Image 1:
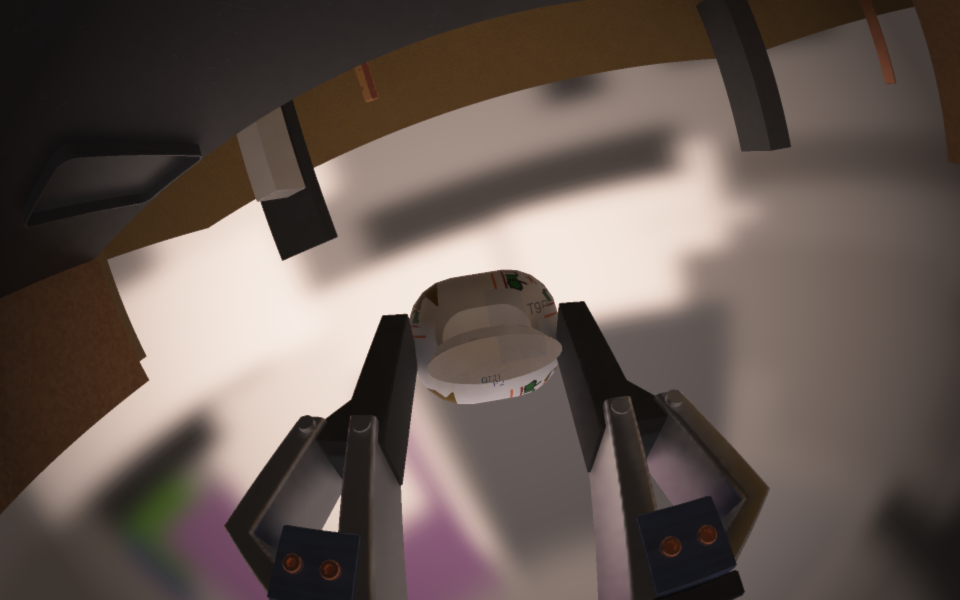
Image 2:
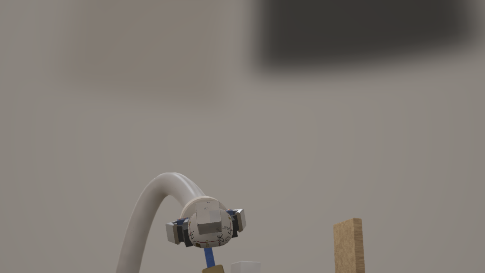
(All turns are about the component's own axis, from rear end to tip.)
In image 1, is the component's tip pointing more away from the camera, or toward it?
Away

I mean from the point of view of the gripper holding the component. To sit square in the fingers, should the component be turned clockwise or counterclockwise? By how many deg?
Clockwise, 5°

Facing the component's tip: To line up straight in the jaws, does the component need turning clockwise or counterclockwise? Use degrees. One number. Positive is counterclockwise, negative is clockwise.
5

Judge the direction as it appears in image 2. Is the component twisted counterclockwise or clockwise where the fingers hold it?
Clockwise
